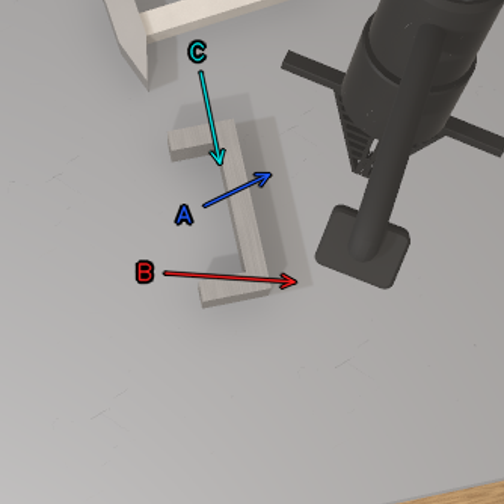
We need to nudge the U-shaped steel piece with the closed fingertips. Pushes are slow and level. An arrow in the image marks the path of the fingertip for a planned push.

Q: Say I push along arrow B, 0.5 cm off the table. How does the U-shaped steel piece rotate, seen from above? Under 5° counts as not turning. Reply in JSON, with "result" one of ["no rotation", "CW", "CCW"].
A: {"result": "CCW"}

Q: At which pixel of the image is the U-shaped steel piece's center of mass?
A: (229, 211)

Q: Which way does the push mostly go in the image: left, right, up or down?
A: right

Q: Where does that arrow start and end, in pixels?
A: From (165, 273) to (294, 281)
